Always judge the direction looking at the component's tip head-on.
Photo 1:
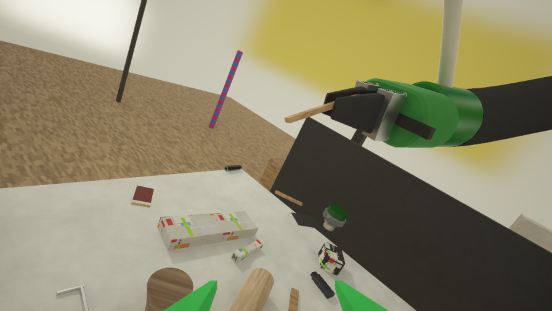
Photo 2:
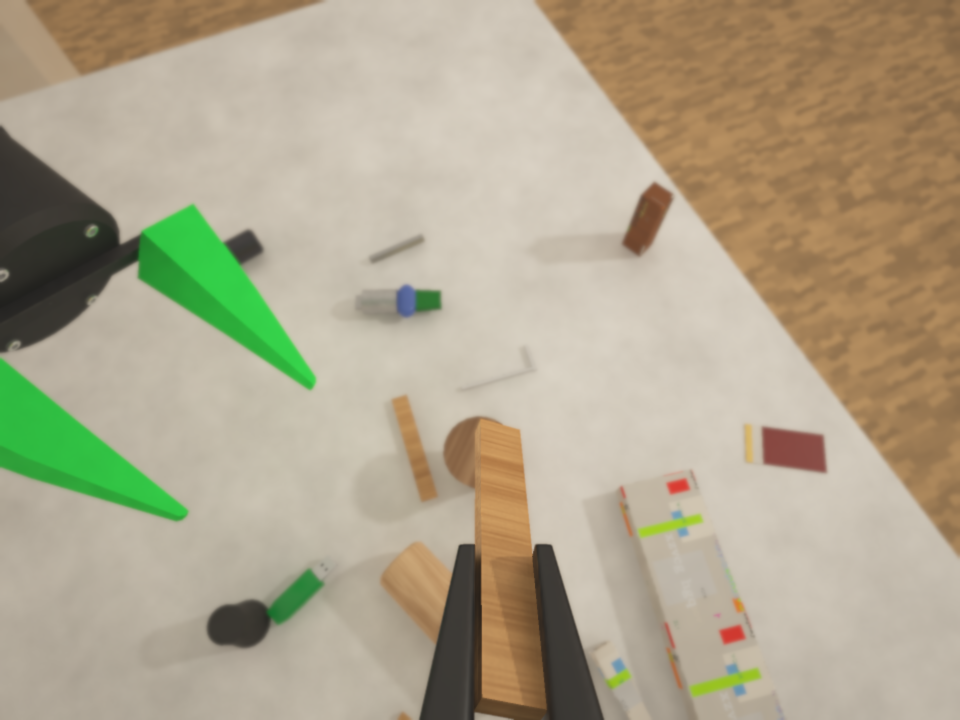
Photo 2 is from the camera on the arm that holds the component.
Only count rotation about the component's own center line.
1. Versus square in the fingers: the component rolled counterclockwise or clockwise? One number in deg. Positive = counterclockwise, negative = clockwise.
+19
